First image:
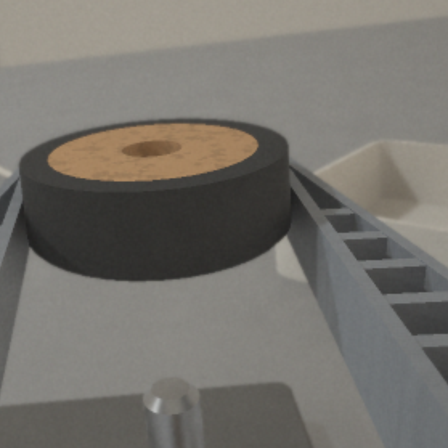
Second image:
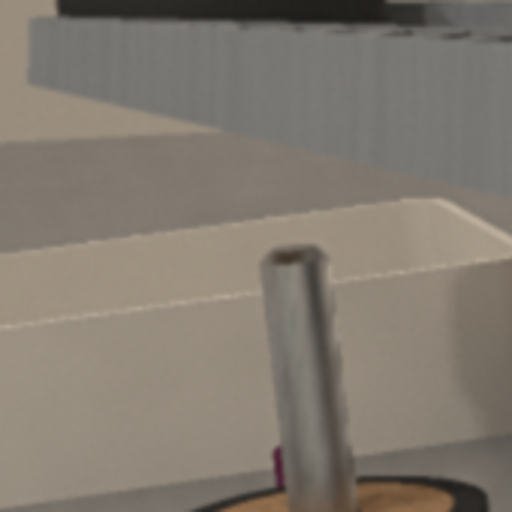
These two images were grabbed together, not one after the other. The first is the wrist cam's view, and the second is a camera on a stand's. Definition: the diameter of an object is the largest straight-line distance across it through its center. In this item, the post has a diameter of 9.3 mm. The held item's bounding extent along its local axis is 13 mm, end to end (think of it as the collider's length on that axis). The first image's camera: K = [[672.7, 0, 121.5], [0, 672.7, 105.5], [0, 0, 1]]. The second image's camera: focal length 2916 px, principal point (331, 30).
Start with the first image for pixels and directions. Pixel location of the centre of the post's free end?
(170, 388)

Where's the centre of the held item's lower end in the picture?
(158, 224)

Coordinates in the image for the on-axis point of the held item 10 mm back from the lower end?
(153, 167)

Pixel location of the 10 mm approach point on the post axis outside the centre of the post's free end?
(164, 332)

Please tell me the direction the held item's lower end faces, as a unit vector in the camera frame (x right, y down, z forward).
[0.09, 0.98, 0.19]

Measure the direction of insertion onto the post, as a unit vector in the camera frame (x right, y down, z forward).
[0.11, 0.98, 0.18]

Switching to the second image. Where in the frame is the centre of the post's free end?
(292, 247)

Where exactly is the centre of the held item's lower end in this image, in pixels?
(226, 60)

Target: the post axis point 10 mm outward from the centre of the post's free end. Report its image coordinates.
(284, 172)

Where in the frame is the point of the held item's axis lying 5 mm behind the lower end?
(223, 23)

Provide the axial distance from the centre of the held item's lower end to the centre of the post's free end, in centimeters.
2.52

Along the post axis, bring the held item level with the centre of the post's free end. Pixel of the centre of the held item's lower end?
(248, 246)

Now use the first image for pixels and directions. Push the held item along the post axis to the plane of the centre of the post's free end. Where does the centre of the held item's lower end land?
(172, 360)

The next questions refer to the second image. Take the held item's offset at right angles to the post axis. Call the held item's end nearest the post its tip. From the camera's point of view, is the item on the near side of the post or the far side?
The far side.

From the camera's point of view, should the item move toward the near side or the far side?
Toward the near side.

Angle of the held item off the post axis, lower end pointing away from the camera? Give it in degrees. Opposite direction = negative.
-1

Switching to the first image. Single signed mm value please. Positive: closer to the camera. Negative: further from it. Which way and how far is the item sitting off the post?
-8.1
